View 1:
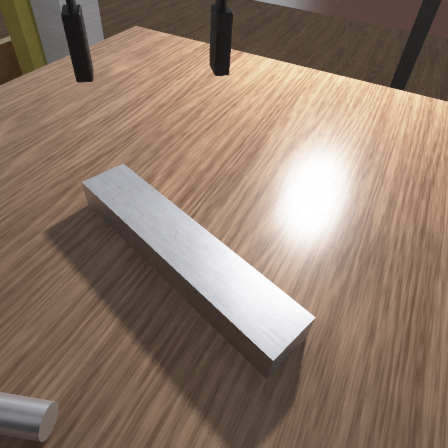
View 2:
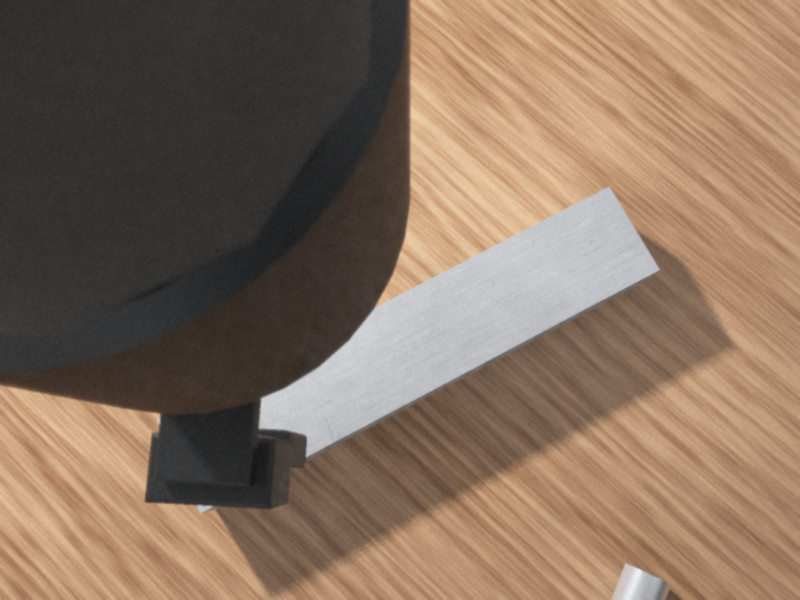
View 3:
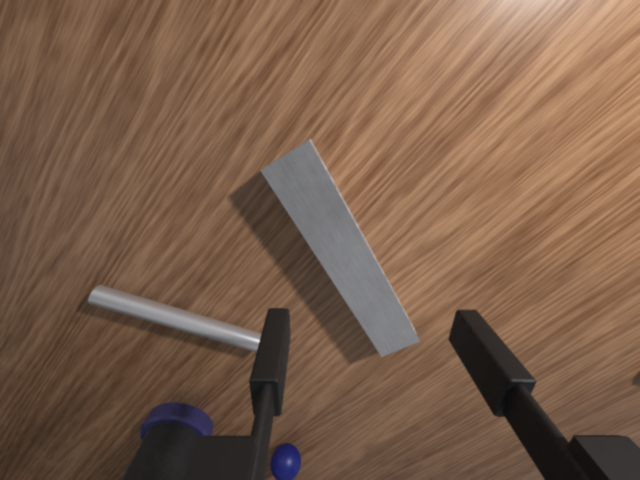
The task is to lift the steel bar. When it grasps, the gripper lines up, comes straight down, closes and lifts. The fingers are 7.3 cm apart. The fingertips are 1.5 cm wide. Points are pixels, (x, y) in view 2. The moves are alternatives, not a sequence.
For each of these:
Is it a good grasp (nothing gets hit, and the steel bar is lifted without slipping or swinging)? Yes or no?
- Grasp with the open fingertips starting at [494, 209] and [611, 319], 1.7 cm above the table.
No
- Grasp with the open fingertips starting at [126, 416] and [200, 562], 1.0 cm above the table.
No
